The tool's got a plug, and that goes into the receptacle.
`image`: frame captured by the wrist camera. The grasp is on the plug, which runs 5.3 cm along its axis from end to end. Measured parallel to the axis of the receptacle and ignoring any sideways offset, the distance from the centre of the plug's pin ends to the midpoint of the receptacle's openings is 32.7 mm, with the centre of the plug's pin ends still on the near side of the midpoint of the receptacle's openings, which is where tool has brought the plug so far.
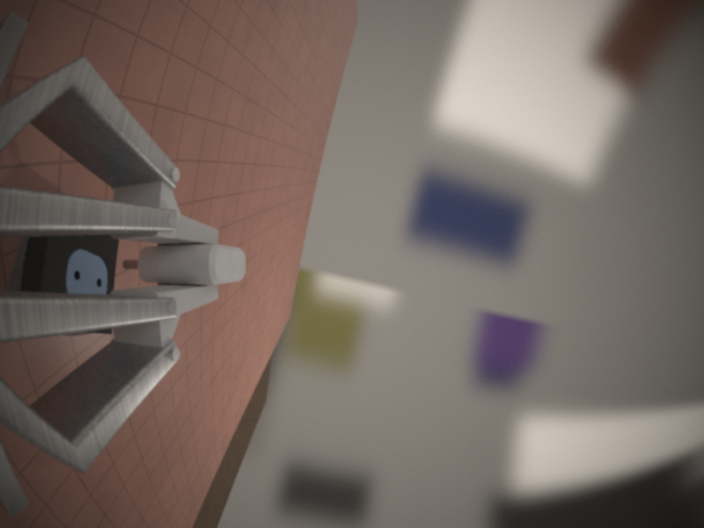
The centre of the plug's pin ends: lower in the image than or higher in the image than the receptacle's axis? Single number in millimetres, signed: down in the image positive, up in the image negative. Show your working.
Tip at (136, 264), receptacle at (88, 279)
Gap along the axis ≈ 32.7 mm
Pushed straight in, it lands at (90, 267)
Its miss has a component of 12.1 px up in the image
Scale that way ≈ 1.93 px/mm
Offset = 12.1 / 1.93 = 6.3 mm
=> -6.3

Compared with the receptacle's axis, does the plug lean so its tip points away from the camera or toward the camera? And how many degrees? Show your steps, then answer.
Tip at (136, 264)
50 mm back along its center line: (226, 264)
If it were straight, that would be at (229, 259)
The difference has a component of 3.2 px toward the camera
At about 0.66 px/mm, that's 3.2 / 0.66 = 4.8 mm
Its rear end leans asin(4.8 / 50) = 6° that way, so its tip points away from the camera
=> Away, 6°

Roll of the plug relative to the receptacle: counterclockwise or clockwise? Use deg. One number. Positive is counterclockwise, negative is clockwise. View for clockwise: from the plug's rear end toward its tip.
14

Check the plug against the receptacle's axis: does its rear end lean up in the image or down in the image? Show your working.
Tip at (136, 264)
50 mm back along its center line: (226, 264)
If it were straight, that would be at (229, 259)
The difference has a component of 4.7 px down in the image
At about 2.31 px/mm, that's 4.7 / 2.31 = 2.0 mm
Its rear end leans asin(2.0 / 50) = 2° that way, so its tip points up in the image
=> Down
